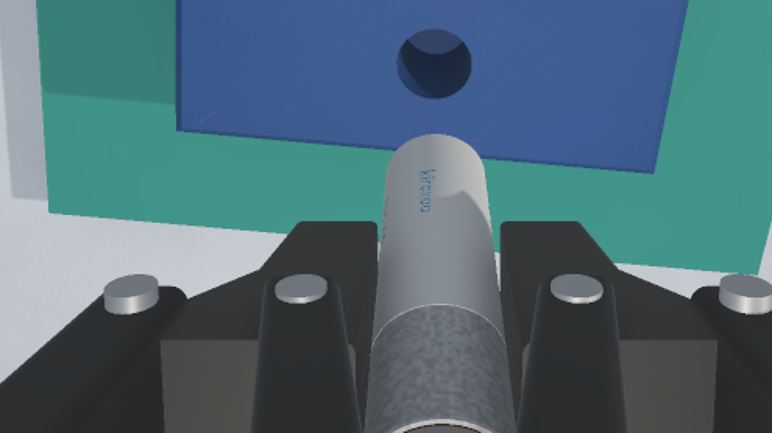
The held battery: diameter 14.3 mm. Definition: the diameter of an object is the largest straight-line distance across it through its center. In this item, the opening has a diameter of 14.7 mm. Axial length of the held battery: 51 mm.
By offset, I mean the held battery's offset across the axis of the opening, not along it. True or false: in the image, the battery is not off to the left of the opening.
True

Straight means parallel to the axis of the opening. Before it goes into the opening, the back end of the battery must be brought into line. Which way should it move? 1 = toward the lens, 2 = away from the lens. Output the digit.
1

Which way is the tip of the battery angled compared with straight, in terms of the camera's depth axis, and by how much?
Toward the camera, 2°
